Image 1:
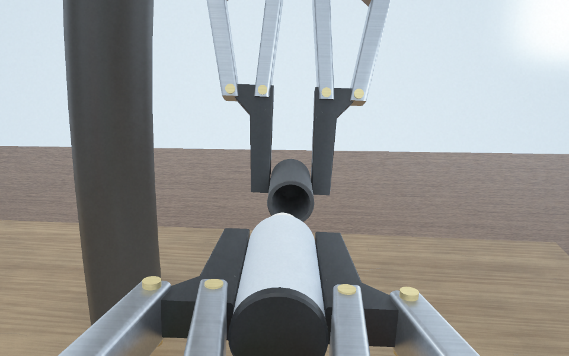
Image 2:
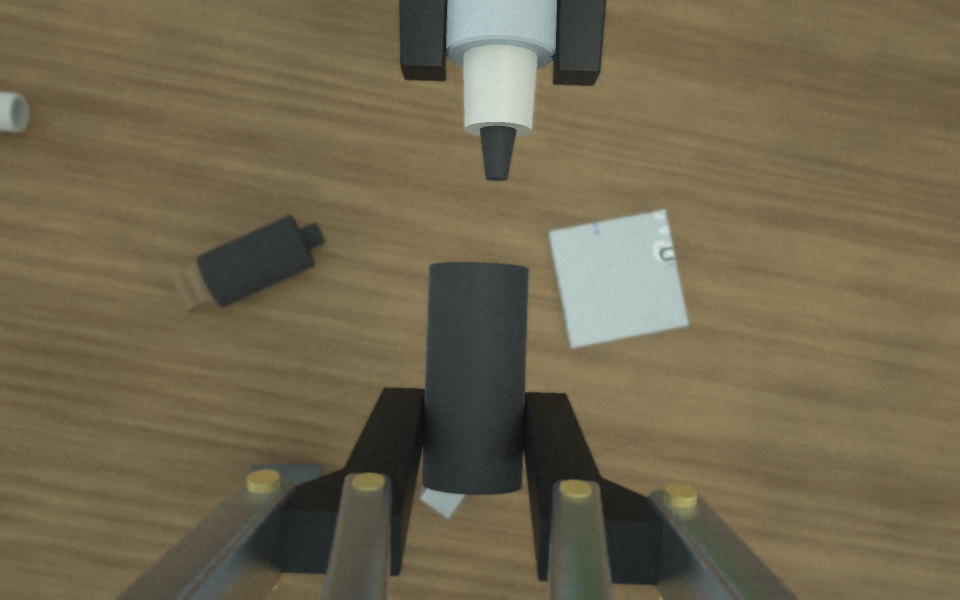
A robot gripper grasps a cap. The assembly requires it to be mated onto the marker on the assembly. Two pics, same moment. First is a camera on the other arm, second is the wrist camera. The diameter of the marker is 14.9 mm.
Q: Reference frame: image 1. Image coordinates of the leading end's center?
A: (290, 203)
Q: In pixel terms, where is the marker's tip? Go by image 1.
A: (282, 221)
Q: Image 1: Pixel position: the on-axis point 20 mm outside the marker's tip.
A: (283, 205)
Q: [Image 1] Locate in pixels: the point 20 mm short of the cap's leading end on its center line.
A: (290, 190)
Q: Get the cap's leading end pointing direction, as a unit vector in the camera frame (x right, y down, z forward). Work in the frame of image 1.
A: [-0.02, 0.24, -0.97]
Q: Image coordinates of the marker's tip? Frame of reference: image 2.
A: (496, 179)
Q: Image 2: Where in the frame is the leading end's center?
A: (479, 266)
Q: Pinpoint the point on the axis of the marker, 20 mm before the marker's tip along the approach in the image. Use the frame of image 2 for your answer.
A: (493, 278)
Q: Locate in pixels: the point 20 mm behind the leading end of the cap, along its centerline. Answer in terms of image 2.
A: (475, 367)
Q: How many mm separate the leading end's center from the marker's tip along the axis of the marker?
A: 17.7 mm
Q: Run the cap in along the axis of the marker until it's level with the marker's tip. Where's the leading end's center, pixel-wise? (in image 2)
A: (481, 176)
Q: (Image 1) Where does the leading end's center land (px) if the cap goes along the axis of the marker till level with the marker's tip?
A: (290, 217)
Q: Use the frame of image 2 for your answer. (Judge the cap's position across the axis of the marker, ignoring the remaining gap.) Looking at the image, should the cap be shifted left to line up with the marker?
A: No
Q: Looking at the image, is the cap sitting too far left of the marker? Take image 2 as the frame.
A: Yes
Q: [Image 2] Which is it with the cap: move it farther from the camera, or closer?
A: Move it farther from the camera, 1.8 mm.
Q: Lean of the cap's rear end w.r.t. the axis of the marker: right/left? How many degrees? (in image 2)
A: 0.0°
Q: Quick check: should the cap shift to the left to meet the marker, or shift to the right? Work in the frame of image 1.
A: It should shift to the left.
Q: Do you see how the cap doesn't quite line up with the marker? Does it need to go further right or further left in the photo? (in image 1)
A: It needs to go further left.
